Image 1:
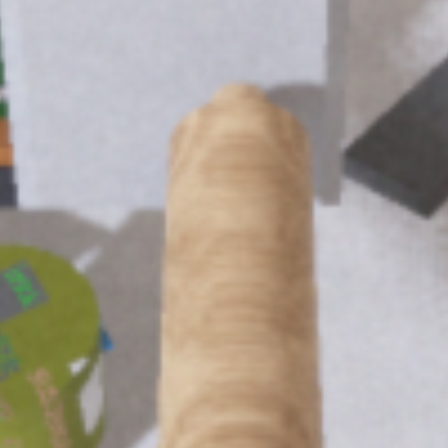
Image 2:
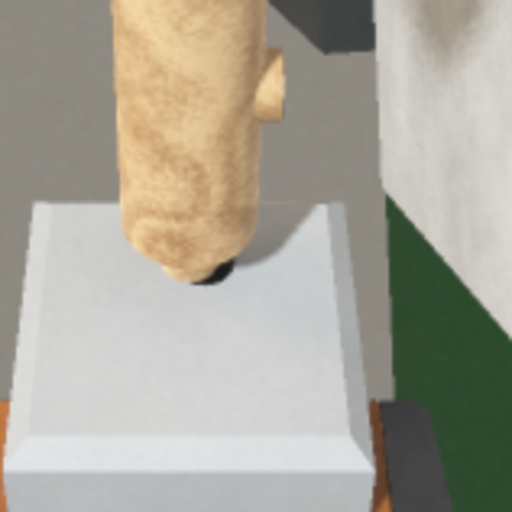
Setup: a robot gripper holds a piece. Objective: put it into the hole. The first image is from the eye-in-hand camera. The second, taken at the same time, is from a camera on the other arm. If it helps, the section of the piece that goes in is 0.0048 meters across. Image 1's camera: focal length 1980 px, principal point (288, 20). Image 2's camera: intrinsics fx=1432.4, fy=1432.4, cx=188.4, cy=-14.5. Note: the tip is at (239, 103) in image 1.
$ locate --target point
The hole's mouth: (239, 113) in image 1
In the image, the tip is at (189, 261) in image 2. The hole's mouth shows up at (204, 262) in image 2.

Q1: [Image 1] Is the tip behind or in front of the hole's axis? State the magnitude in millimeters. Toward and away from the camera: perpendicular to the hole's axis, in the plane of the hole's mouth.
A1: in front, 1.2 mm
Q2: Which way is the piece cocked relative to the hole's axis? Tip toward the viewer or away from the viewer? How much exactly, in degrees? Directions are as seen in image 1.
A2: 0 degrees
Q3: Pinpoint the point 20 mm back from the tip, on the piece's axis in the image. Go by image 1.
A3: (240, 292)
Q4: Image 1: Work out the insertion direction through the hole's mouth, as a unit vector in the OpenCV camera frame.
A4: [-0.02, -0.65, 0.76]
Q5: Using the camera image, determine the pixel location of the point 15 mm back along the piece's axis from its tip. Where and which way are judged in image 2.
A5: (189, 130)
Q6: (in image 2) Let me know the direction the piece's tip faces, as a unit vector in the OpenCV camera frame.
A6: [0.00, 0.79, 0.61]
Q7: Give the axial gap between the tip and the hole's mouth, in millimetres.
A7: 0.2 mm
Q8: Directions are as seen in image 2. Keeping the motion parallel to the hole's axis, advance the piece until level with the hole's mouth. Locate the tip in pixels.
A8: (189, 262)
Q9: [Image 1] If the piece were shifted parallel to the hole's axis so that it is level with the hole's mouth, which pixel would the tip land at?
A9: (239, 102)
